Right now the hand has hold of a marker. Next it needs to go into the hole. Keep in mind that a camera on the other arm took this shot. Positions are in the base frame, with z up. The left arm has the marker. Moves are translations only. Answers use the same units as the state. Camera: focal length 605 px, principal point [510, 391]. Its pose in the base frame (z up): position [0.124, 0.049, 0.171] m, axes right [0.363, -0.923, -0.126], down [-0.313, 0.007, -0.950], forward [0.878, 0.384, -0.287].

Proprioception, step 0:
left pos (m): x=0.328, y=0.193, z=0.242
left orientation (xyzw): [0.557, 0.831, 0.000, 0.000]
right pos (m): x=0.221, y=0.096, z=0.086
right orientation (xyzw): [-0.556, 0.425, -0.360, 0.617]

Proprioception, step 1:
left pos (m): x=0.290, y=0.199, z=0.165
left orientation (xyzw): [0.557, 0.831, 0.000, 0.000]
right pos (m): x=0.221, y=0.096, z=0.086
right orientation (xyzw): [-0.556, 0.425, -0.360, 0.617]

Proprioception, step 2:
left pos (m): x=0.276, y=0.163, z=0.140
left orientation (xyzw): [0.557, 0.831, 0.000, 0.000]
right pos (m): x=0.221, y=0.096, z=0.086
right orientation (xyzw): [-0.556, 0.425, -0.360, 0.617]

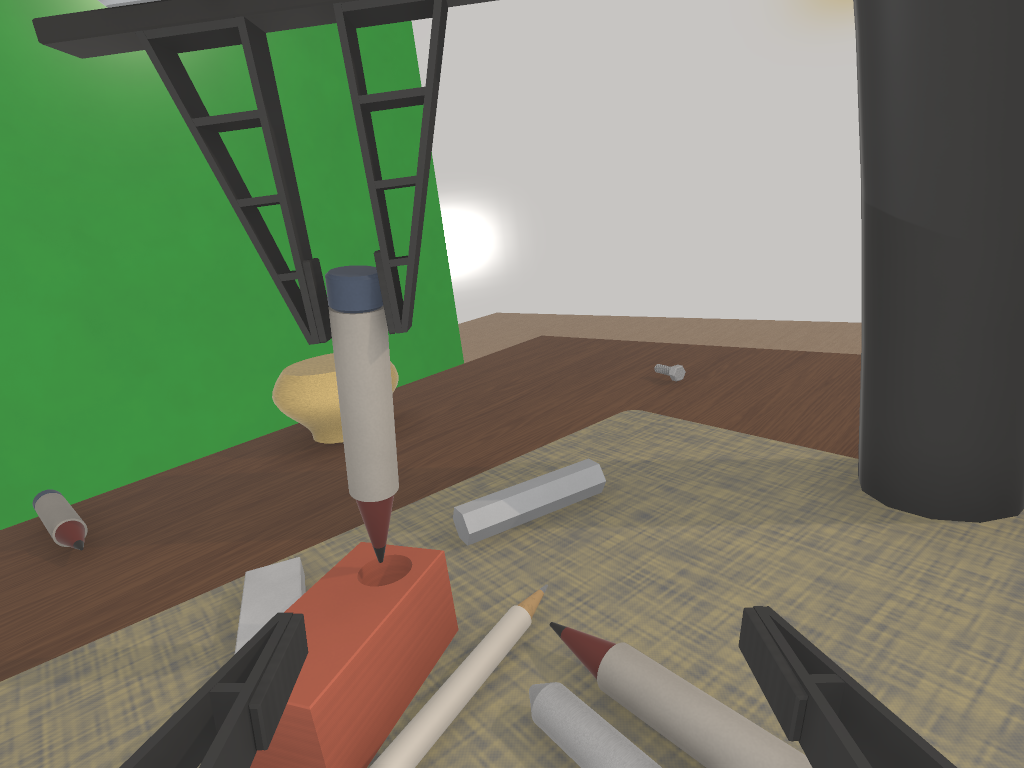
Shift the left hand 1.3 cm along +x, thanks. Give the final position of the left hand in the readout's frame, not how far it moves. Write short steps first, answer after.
Now at x=0.276, y=0.163, z=0.140
Move by x=0.013, y=0.000, z=0.000
x: 0.276 + 0.013 = 0.289
y: 0.163 + 0.000 = 0.163
z: 0.140 + 0.000 = 0.140
So: x=0.289, y=0.163, z=0.140
